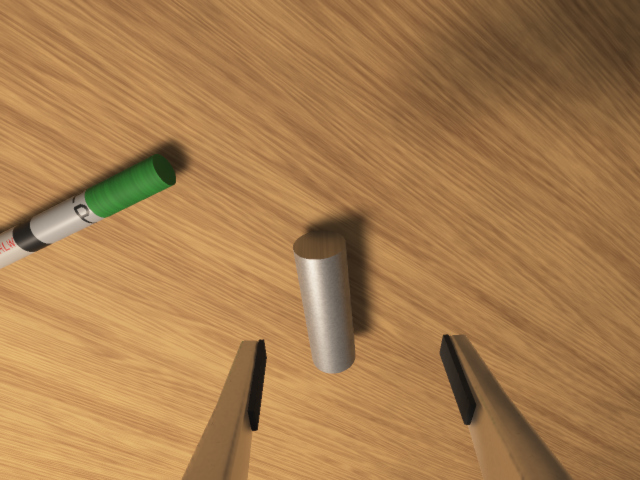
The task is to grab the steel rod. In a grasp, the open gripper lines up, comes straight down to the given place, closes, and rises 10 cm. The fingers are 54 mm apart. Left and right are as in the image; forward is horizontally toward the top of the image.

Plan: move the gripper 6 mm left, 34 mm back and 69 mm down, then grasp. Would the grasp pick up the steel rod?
No
